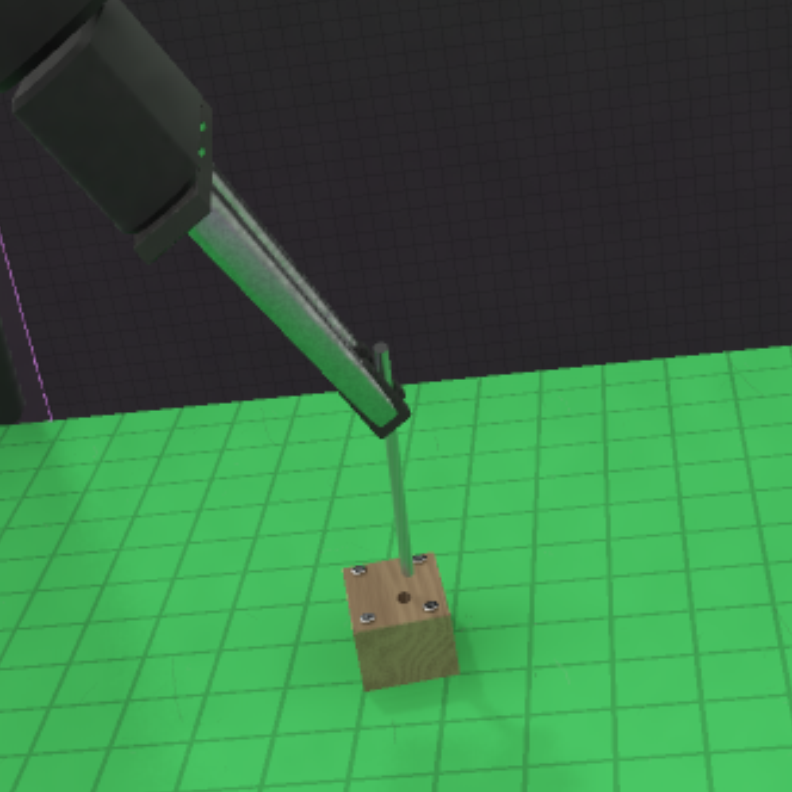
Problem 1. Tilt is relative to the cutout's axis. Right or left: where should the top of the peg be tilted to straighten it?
left
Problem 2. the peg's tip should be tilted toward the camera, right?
yes
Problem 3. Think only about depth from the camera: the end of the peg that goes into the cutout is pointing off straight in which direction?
Away from the camera
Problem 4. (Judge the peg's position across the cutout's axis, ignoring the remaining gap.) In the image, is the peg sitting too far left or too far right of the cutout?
Right
